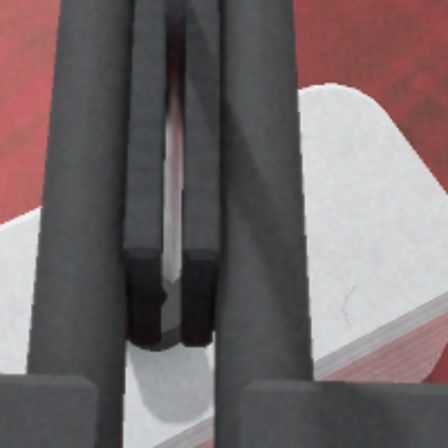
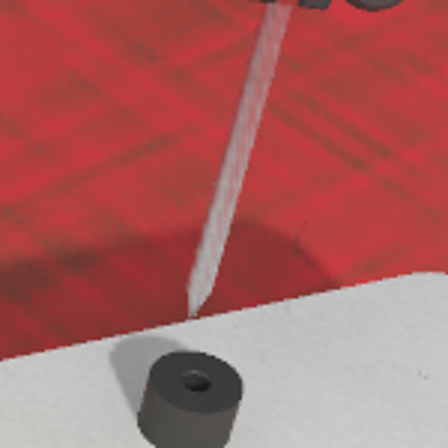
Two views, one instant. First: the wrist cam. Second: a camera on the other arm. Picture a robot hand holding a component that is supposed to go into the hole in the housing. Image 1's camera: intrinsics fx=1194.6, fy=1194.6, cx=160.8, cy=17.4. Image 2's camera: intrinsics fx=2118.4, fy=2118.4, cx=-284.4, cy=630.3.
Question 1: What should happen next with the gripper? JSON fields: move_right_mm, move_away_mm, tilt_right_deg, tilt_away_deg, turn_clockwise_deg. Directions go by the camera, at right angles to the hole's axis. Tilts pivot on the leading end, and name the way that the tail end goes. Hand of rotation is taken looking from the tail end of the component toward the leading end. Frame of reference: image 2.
{"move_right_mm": 2.0, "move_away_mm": -0.8, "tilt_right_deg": 0, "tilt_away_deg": 0, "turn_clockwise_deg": 0}
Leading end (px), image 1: (171, 283)
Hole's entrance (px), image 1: (155, 296)
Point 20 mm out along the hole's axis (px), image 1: (154, 213)
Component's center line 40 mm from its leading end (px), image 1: (175, 76)
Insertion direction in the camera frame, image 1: [0.00, 0.60, 0.80]
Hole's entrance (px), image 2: (196, 381)
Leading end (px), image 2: (191, 316)
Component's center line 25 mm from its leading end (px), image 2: (258, 72)
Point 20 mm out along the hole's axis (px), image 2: (248, 199)
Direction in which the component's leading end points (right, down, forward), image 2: [-0.05, 0.67, 0.74]
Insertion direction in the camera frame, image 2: [-0.05, 0.67, 0.74]
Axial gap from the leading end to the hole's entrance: 6 mm
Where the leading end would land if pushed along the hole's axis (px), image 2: (176, 370)
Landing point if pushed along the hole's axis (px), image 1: (171, 306)

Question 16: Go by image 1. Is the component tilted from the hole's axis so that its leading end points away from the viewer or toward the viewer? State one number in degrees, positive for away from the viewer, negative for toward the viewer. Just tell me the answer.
0
